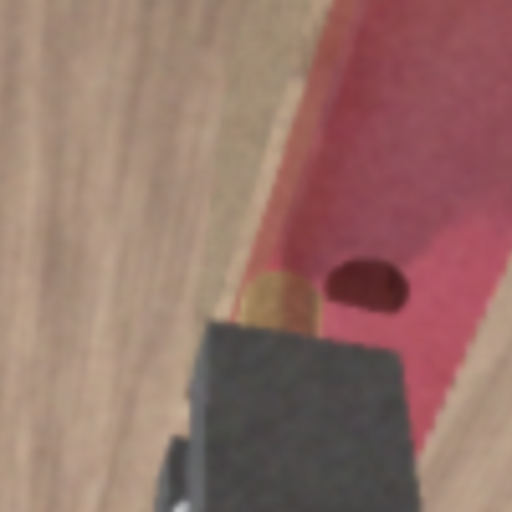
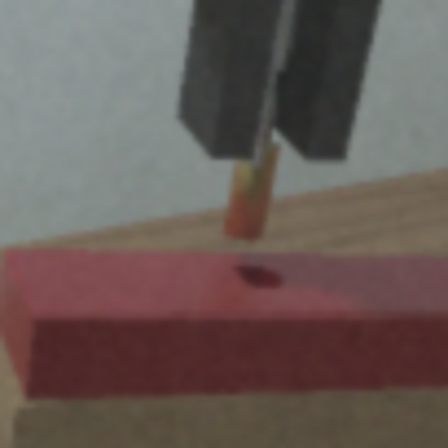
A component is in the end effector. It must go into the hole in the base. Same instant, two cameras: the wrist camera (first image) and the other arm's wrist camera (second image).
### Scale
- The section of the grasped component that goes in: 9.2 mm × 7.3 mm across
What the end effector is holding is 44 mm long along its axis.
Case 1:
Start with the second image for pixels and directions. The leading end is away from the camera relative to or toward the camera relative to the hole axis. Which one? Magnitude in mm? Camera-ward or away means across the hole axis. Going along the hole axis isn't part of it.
Away, 9 mm
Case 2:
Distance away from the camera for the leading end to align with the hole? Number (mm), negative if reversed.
-9
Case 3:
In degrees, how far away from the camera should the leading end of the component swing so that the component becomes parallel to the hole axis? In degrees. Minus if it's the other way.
4
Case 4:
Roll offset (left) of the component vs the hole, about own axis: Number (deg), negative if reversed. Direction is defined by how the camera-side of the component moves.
30
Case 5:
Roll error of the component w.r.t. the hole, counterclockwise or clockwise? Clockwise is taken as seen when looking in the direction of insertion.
Clockwise
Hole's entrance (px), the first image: [366, 290]
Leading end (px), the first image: [282, 300]
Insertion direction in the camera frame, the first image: [0.06, -0.48, 0.88]
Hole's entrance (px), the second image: [256, 276]
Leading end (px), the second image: [239, 232]
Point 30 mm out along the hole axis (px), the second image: [287, 112]
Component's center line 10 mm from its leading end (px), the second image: [248, 180]
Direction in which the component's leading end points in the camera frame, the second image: [-0.16, 0.92, 0.35]
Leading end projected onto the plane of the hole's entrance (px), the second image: [235, 254]
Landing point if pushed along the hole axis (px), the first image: [283, 274]
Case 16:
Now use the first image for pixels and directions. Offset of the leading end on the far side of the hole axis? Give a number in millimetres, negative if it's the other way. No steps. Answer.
-2
